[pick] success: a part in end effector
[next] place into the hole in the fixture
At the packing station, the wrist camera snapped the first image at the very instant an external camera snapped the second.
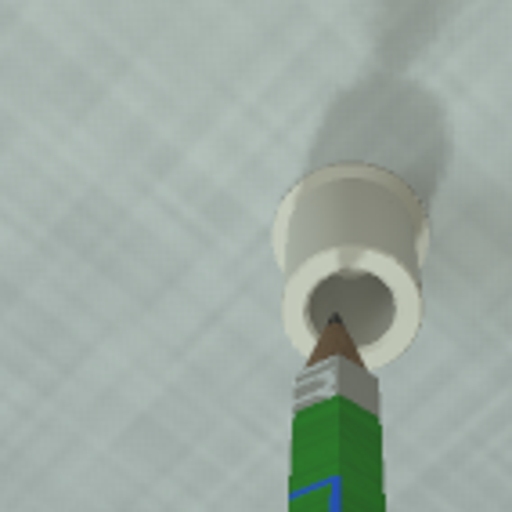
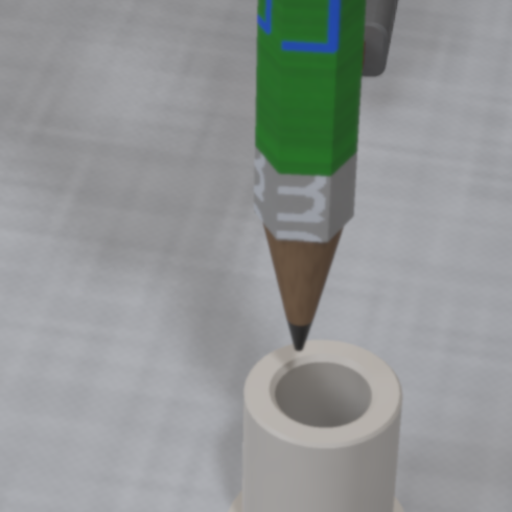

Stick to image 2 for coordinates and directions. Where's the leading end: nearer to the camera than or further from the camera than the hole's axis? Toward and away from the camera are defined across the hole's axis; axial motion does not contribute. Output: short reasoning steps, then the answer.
Image 2: leading end at (298, 348), hole at (323, 390)
Image 1: leading end at (335, 316), hole at (352, 311)
Let g be the gap along the axis, d the offset away from image 2's camera, and s the offset to the right in image 2
s ≈ -3.1 mm
In image 2 it looks 4.7 mm out along the axis: 0.73 g + 0.68 d + 0.01 s = 4.7
In image 1 it looks 0.6 mm out along the axis: 0.45 g - 0.73 d + 0.52 s = 0.6
Solving: g = 5.9 mm, d = 0.6 mm
So: further
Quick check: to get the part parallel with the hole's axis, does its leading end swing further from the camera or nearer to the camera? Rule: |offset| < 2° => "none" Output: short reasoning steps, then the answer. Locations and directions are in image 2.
If it were straight, the part would be seen about 48° from end-on
It's seen about 48° from end-on
Its tail end leans 48 - 48 = 0°
So: none
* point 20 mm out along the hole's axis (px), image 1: (354, 389)
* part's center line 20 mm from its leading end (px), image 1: (335, 397)
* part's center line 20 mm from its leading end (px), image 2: (304, 211)
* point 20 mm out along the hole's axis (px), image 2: (330, 257)
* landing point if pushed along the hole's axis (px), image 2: (297, 385)
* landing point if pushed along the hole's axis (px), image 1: (335, 296)
